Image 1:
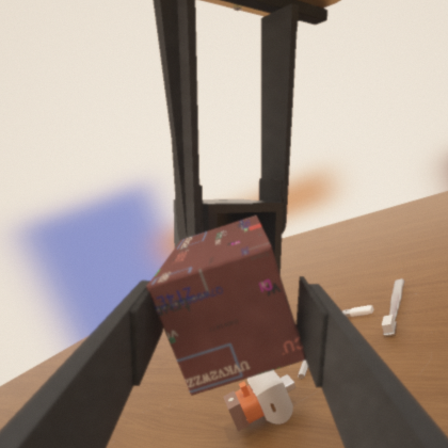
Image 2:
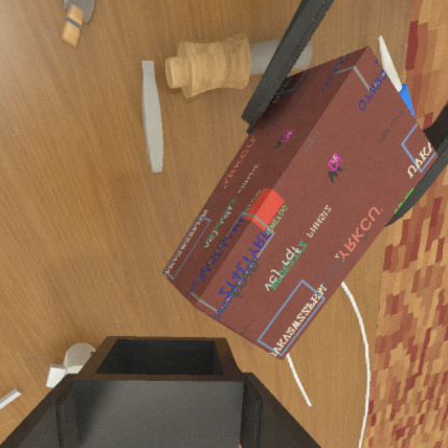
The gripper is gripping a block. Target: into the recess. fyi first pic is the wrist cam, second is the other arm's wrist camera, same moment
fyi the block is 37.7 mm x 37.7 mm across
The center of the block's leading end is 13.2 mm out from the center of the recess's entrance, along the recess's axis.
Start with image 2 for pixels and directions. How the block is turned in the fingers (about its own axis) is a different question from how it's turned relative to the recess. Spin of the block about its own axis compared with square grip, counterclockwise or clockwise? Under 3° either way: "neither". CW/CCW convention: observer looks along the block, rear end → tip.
Counterclockwise
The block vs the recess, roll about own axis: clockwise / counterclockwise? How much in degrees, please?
19.8° counterclockwise
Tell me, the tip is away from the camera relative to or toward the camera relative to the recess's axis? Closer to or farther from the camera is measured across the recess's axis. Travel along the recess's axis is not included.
Away
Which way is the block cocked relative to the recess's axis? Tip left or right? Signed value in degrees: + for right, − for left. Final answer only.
-32.6
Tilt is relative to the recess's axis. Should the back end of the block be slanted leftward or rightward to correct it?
It should be slanted leftward.
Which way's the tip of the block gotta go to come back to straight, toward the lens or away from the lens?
Away
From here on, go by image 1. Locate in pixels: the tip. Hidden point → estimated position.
(231, 263)
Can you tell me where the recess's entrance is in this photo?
(247, 247)
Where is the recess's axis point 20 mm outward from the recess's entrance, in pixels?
(270, 254)
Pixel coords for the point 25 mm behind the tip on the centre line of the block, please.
(230, 278)
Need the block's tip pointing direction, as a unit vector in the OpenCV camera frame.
[-0.04, -0.23, 0.97]
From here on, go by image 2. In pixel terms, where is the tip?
(218, 315)
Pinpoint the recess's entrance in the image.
(163, 354)
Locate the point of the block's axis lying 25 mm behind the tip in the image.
(261, 252)
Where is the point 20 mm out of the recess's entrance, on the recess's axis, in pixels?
(163, 296)
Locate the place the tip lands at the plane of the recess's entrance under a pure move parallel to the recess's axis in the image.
(217, 351)
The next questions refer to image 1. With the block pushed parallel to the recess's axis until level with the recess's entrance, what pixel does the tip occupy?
(217, 259)
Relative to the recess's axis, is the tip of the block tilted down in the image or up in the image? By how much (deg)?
12.2° up
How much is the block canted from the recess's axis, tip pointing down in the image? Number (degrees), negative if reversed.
-12.2
